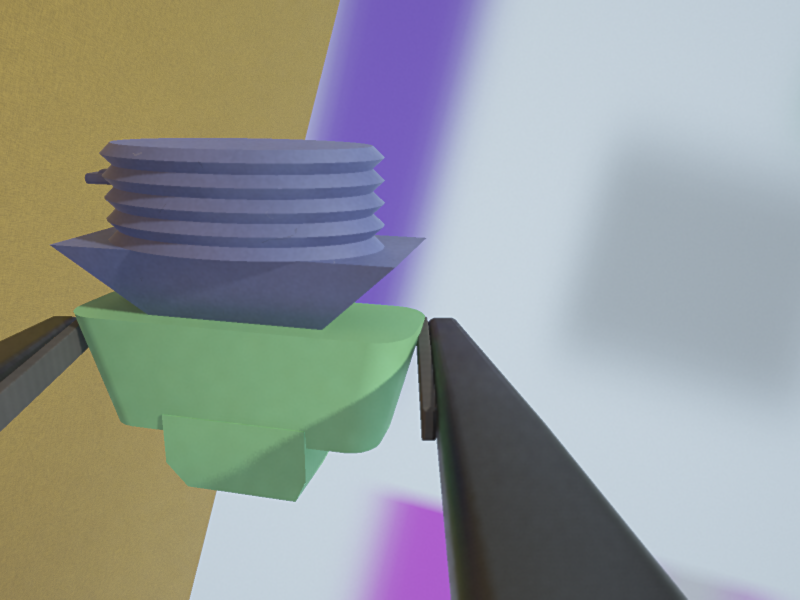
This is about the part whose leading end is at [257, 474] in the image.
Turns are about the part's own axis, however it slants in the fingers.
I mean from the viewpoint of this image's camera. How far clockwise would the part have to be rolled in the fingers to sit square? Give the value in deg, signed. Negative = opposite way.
-14
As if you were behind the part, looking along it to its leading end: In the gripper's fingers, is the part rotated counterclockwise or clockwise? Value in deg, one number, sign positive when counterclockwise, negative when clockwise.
-14
